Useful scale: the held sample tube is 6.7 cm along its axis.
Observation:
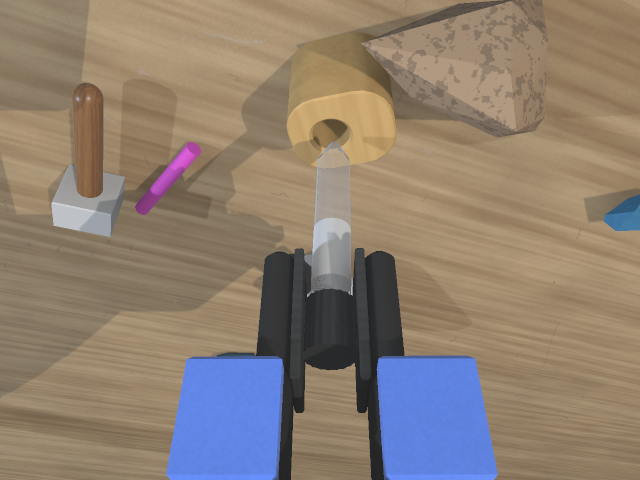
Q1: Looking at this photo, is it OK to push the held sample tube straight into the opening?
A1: Not yet. Tilt the held sample tube's tail end 2° to the far side, pivoting on its tip. Shift the held sample tube 1 mm left and 2 mm to the far side. Then slide it straight in.
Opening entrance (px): (331, 136)
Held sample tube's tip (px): (334, 144)
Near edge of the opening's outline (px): (330, 121)
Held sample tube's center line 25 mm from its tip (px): (332, 206)
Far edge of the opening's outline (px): (331, 150)
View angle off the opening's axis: 40°
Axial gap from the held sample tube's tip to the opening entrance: 6 mm
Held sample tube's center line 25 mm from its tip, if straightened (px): (334, 209)
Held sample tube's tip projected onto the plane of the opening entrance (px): (333, 131)
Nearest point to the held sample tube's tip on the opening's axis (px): (331, 149)
